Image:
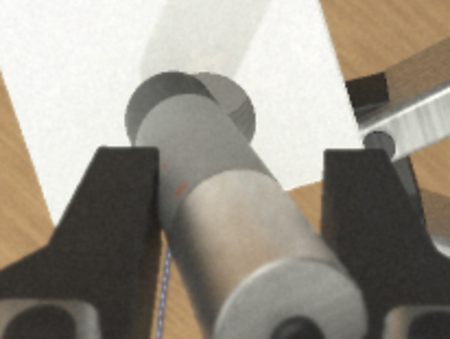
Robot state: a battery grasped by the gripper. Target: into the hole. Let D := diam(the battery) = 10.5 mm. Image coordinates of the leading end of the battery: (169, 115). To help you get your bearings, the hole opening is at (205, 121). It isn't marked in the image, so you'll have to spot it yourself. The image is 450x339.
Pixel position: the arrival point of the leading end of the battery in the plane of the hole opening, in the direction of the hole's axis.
(170, 110)
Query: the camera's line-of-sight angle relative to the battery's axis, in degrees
21
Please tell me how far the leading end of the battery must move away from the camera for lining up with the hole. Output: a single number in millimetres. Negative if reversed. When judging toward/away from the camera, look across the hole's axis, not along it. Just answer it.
1
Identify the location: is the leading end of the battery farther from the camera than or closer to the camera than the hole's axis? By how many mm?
1 mm closer
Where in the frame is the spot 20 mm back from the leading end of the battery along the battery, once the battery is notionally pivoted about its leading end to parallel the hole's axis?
(150, 198)
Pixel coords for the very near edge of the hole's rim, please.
(214, 73)
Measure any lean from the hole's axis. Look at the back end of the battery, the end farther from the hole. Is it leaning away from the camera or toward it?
Toward it
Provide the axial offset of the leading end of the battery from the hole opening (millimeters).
1
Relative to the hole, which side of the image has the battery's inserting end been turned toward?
Left
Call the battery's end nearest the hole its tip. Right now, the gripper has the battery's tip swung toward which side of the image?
Left
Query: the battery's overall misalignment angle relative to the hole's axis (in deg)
15
